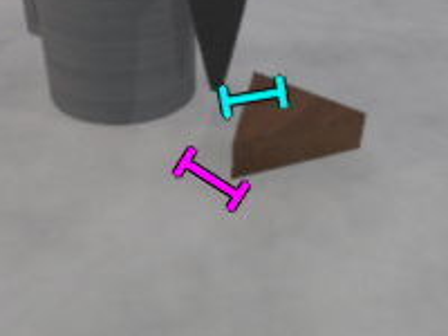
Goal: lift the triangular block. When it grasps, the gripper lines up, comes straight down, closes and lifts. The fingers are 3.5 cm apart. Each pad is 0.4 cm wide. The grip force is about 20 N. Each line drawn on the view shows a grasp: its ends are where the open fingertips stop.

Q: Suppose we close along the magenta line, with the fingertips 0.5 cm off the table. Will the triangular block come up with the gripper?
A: No.
